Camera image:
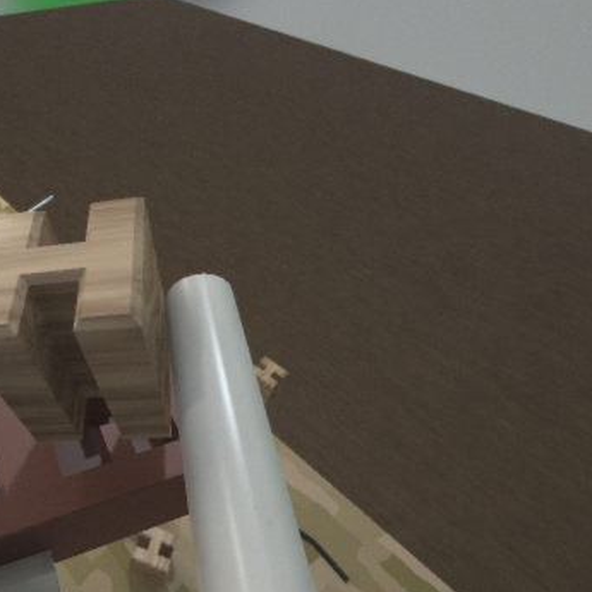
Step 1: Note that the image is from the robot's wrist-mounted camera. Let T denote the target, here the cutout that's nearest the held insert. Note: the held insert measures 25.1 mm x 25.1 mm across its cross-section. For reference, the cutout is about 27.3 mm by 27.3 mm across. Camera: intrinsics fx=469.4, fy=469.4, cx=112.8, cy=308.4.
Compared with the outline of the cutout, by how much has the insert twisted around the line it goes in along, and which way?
Clockwise, 23°.
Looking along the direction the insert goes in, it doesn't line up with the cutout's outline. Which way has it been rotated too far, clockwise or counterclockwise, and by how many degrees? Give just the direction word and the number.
clockwise 23
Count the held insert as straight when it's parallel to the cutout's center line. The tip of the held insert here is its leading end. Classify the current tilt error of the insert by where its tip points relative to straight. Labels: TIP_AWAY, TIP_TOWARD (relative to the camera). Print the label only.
TIP_AWAY
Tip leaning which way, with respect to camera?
Away from the camera.
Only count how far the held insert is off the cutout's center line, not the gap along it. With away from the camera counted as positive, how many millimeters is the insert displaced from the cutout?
-4.8 mm
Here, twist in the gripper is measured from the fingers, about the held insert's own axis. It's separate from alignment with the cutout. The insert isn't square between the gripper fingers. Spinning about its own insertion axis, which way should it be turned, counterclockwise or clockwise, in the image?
counterclockwise
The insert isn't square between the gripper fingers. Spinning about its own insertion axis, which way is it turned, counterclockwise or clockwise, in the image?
clockwise
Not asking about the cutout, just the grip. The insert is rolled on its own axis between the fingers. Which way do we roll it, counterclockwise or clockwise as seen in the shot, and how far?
Counterclockwise, 4°
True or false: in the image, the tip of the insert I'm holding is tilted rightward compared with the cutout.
True
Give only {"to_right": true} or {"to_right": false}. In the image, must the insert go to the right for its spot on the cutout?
{"to_right": false}
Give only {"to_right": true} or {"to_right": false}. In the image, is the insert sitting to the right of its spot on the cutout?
{"to_right": true}
